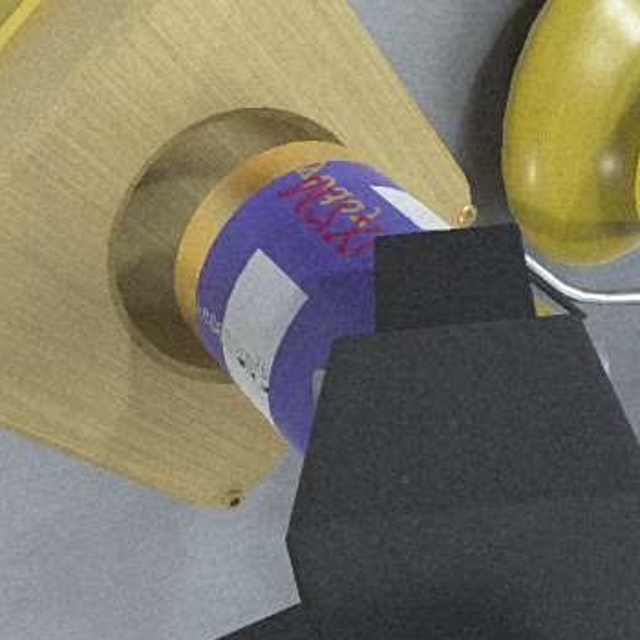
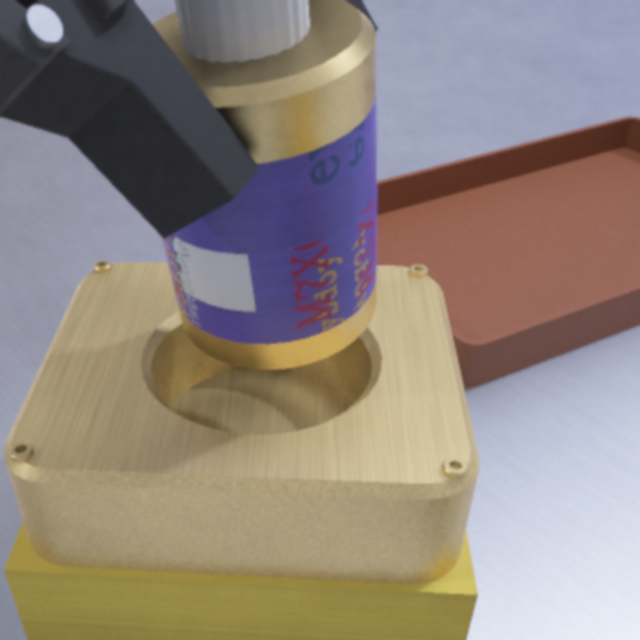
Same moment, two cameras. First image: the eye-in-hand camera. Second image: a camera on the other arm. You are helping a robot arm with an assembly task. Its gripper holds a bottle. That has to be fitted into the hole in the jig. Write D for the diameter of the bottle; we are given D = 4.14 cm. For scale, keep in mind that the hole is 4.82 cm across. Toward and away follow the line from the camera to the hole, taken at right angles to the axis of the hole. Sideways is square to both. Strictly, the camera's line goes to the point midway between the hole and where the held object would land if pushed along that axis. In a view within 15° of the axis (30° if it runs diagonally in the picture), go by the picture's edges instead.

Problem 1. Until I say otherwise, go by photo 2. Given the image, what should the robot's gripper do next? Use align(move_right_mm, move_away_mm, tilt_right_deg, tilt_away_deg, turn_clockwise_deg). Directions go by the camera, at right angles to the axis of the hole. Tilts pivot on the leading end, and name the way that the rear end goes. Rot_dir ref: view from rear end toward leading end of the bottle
align(-3.9, -3.2, 5, 7, 0)
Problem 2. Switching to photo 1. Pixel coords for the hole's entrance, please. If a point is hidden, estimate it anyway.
(255, 257)
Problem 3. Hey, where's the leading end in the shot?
(285, 251)
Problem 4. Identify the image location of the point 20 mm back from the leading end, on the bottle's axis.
(352, 316)
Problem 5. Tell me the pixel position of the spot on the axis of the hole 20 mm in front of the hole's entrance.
(315, 303)
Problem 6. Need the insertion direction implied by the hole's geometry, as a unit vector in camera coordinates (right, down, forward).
[-0.66, -0.51, 0.55]
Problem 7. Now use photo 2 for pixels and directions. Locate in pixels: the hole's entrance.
(260, 354)
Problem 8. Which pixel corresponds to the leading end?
(278, 307)
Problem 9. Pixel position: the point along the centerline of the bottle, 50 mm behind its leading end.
(250, 80)
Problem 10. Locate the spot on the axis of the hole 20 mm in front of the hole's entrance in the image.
(259, 274)
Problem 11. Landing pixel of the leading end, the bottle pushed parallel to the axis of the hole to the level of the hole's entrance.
(278, 345)
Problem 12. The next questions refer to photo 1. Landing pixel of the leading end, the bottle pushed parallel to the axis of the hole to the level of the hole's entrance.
(256, 230)
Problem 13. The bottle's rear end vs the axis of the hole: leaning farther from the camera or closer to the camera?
farther
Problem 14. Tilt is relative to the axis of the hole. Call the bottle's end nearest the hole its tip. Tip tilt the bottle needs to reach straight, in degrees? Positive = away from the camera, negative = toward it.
+7°
